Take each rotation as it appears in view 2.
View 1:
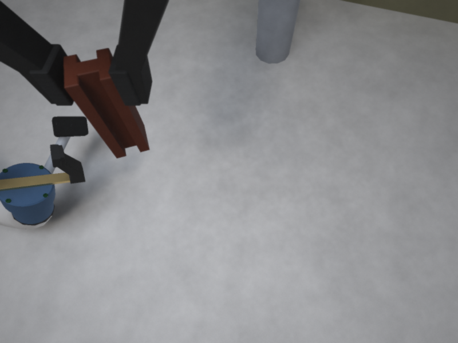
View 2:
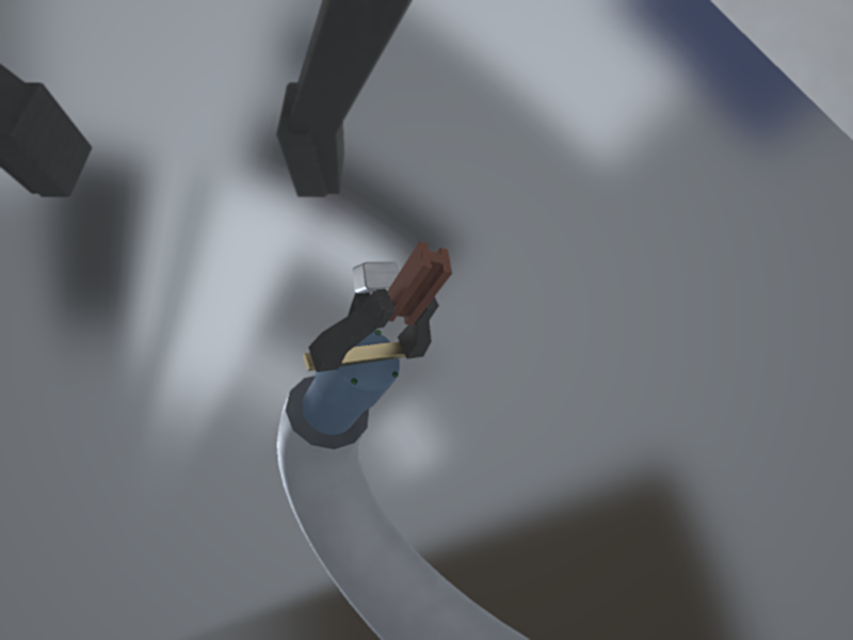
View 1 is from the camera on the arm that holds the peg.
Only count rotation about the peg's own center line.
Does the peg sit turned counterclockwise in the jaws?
no
